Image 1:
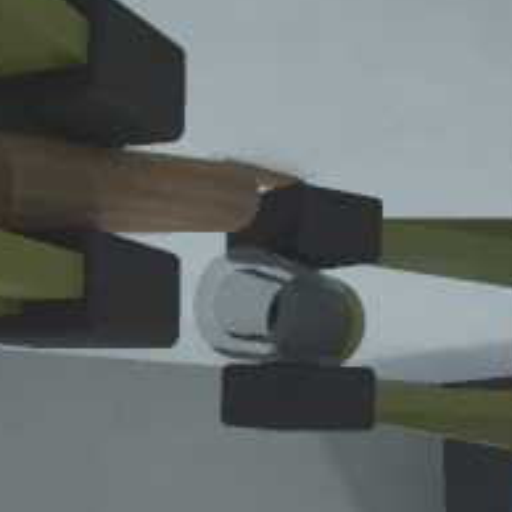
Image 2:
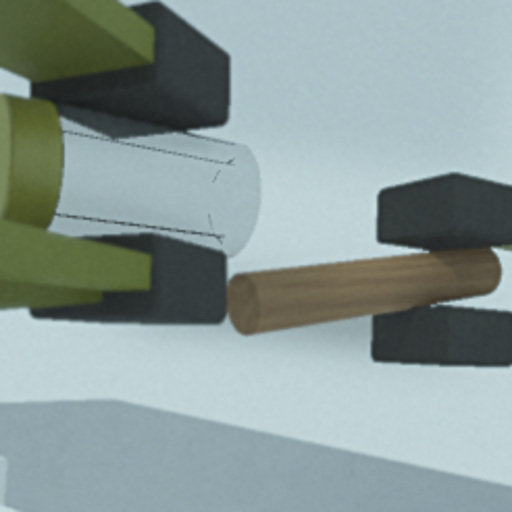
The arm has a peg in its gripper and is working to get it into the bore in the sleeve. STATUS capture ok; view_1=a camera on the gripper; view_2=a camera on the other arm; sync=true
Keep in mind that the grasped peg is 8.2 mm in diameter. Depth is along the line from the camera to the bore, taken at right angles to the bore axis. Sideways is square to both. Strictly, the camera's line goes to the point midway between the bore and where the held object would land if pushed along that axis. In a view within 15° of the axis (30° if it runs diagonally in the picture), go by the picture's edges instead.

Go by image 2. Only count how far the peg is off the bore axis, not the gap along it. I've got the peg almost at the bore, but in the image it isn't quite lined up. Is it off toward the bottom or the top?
bottom
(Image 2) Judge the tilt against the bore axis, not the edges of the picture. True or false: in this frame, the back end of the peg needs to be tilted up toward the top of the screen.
False
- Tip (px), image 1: (229, 197)
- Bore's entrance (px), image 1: (243, 303)
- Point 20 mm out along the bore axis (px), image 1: (161, 282)
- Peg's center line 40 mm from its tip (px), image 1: (17, 185)
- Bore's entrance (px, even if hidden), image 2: (230, 201)
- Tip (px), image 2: (242, 304)
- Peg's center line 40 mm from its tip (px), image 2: (457, 274)
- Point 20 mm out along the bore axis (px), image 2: (355, 222)
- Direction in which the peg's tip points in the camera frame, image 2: [-0.81, 0.18, -0.56]
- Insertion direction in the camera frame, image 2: [-0.82, -0.01, -0.58]
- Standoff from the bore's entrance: 2.7 mm
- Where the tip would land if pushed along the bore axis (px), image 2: (223, 303)
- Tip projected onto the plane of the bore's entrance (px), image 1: (238, 202)
